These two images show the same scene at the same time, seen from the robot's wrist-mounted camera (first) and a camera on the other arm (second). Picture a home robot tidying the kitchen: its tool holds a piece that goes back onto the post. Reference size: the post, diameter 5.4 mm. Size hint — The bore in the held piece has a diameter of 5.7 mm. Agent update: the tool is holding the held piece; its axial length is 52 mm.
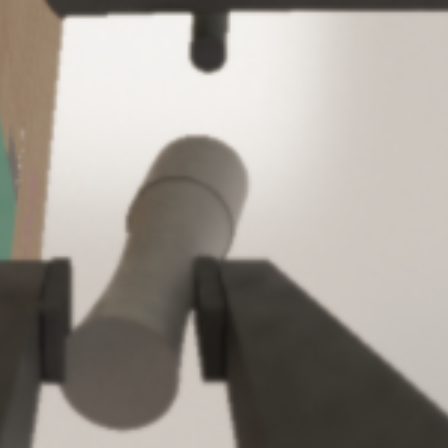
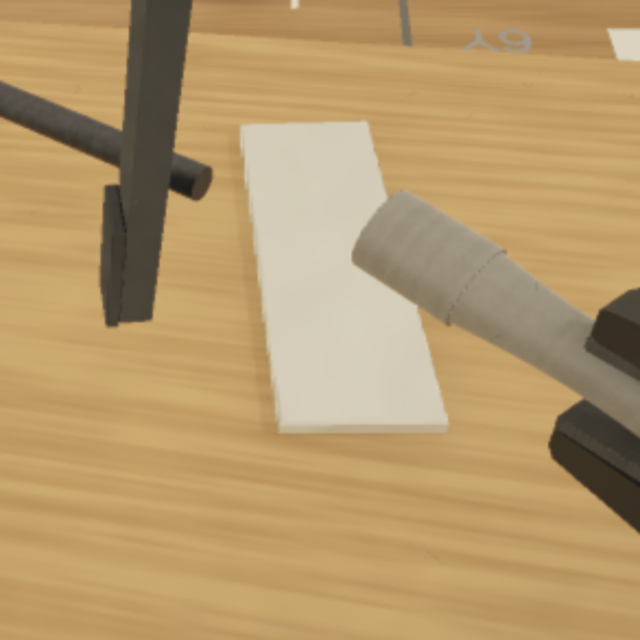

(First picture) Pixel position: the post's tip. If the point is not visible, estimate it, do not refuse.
[208, 55]

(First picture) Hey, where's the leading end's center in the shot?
[199, 181]

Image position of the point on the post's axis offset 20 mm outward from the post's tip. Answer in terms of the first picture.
[205, 114]

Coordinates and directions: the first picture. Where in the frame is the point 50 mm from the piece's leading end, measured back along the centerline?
[122, 362]

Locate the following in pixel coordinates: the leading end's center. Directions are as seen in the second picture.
[378, 227]

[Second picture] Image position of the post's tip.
[202, 184]

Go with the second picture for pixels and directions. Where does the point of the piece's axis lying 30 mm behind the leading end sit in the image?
[571, 348]

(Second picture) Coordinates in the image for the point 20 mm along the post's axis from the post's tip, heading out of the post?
[322, 234]

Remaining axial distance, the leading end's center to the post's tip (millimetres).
25.2 mm

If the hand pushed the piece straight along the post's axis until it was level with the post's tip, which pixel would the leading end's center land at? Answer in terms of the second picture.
[226, 165]

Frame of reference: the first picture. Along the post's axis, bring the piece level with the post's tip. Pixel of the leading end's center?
[203, 99]

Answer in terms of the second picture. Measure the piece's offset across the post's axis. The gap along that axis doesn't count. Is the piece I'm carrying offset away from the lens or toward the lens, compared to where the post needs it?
It's offset away from the lens.

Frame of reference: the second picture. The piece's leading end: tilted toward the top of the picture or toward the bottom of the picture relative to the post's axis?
Up

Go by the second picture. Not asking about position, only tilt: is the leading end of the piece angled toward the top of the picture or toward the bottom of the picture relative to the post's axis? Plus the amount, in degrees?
Up, 9°

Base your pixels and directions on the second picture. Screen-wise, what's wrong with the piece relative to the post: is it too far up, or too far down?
It's too far up on the screen.

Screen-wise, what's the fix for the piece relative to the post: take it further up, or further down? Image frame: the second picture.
Take it further down on the screen.

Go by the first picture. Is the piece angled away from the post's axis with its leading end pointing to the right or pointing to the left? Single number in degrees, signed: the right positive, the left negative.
+7

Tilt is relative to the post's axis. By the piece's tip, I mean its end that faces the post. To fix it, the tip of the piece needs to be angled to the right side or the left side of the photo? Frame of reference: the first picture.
It needs to be angled to the left side.
